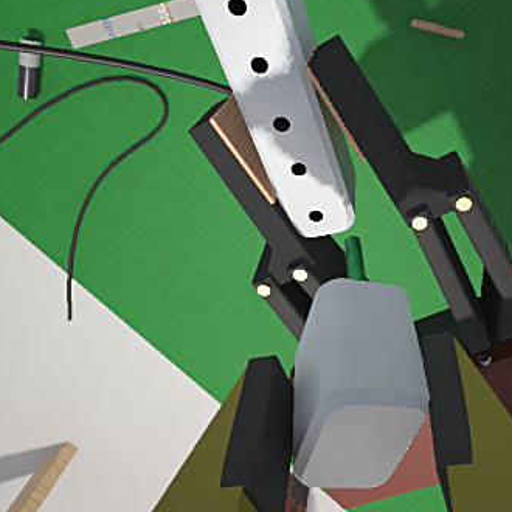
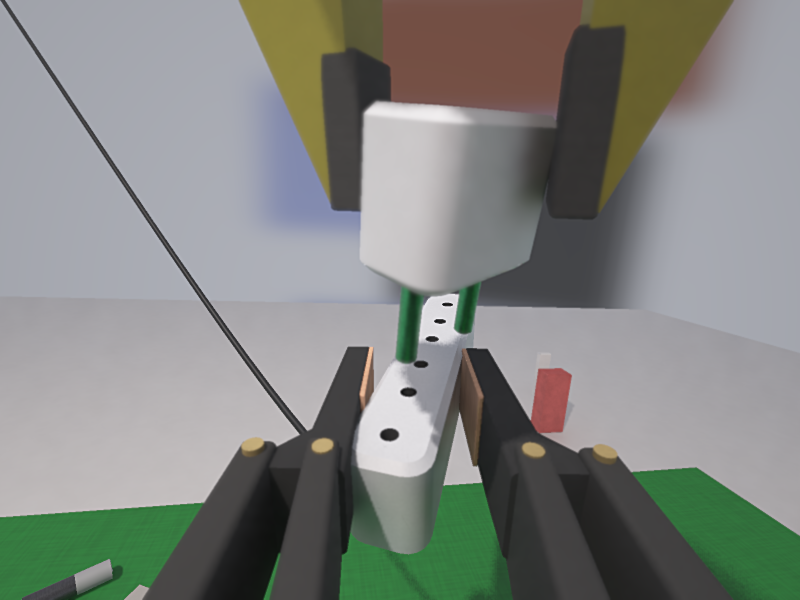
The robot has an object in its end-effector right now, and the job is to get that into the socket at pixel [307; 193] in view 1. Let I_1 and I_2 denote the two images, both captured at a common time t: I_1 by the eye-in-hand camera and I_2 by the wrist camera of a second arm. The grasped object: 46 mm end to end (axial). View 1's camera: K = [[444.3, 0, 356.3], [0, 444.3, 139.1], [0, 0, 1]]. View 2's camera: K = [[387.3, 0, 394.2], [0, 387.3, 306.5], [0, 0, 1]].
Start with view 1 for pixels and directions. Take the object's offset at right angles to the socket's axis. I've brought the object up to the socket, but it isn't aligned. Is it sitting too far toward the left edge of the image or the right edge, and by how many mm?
The right edge, 13.2 mm
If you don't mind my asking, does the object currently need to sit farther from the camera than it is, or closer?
closer
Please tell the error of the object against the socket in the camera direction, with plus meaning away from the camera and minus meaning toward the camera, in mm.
+3.5 mm
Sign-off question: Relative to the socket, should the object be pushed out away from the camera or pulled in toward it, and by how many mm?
In toward the camera, 3.5 mm
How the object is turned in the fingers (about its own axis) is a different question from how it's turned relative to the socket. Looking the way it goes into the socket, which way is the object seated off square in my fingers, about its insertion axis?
Clockwise
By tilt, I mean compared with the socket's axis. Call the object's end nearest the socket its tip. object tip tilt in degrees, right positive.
-7
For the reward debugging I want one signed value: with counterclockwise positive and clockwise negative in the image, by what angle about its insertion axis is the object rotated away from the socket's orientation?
-30°
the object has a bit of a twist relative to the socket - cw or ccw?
cw
